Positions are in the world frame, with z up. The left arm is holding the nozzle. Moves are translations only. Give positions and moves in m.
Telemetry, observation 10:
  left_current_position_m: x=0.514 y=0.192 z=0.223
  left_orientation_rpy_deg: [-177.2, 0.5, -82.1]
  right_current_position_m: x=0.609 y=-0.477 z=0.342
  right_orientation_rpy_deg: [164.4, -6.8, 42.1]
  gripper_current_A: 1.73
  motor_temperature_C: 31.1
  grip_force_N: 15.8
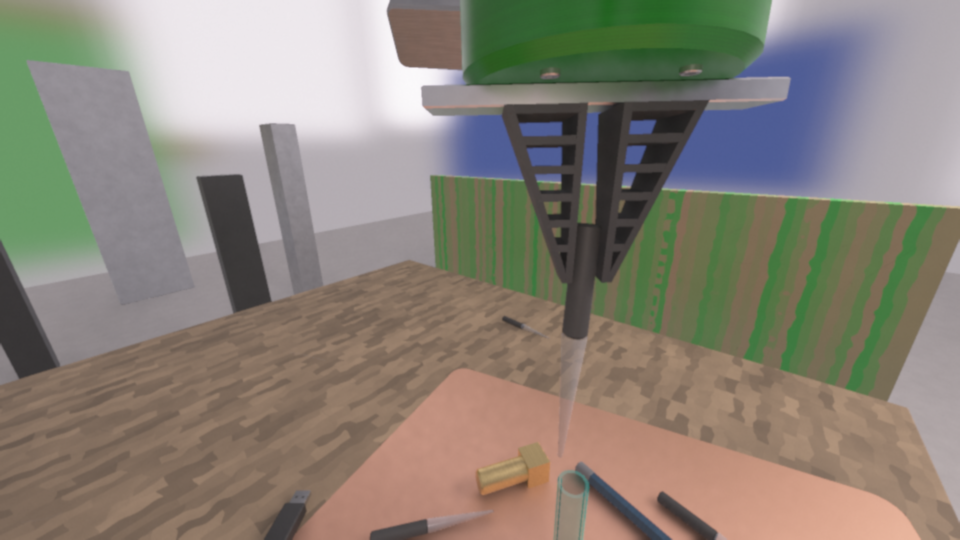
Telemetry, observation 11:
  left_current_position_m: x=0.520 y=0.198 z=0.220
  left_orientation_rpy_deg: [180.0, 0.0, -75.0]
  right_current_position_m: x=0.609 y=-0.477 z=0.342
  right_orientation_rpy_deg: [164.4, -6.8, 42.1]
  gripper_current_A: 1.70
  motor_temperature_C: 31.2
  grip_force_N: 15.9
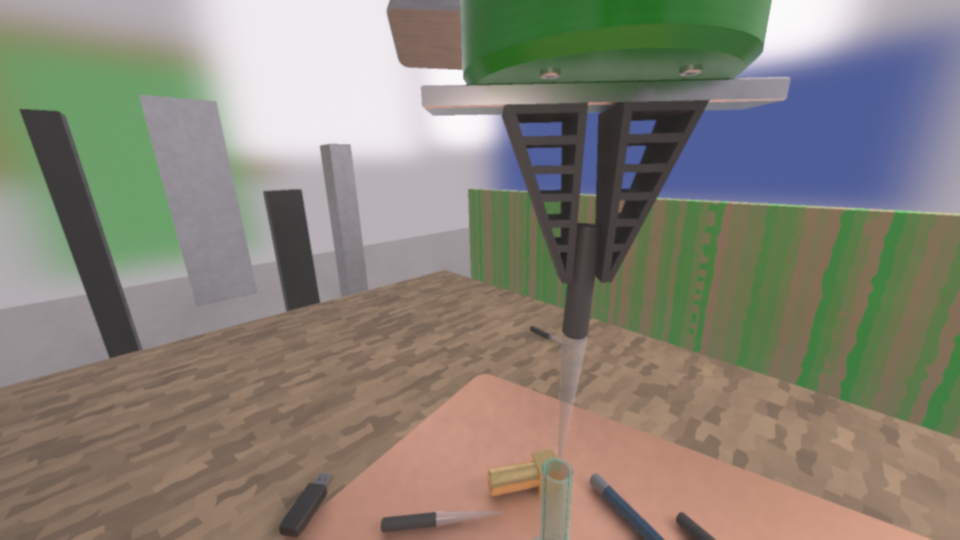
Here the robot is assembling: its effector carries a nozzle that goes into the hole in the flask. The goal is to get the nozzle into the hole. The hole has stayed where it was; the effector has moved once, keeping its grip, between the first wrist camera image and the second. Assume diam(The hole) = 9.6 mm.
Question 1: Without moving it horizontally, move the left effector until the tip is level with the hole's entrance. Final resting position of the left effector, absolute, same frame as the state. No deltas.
x=0.520 y=0.198 z=0.210
